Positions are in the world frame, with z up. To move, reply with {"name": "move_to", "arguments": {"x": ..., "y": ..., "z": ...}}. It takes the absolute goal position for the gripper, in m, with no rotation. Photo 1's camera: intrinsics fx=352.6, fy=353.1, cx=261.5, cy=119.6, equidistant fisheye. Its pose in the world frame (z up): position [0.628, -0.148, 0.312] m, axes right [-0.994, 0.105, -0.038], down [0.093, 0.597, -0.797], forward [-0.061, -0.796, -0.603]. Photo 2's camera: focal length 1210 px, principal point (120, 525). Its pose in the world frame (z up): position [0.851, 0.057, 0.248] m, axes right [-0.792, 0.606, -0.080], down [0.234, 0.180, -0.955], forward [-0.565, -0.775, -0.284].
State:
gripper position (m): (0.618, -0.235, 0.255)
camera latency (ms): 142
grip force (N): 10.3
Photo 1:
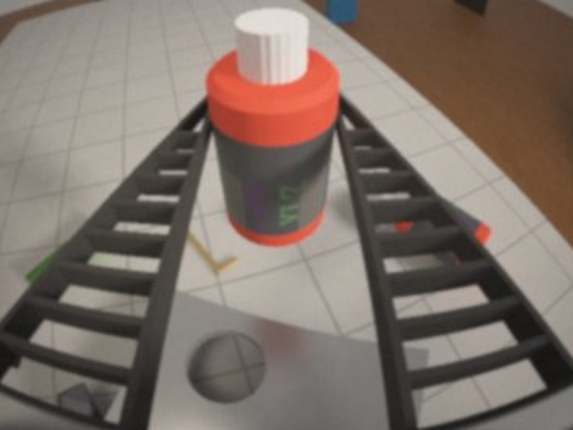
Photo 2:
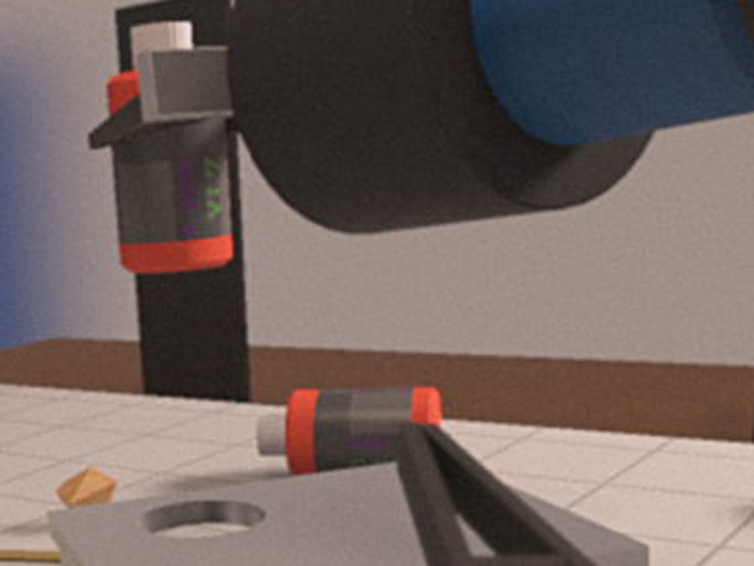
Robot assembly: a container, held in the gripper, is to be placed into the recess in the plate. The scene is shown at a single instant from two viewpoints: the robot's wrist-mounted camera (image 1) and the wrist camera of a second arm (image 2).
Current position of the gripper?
(0.618, -0.235, 0.255)
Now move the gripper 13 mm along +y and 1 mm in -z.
{"name": "move_to", "arguments": {"x": 0.618, "y": -0.222, "z": 0.254}}
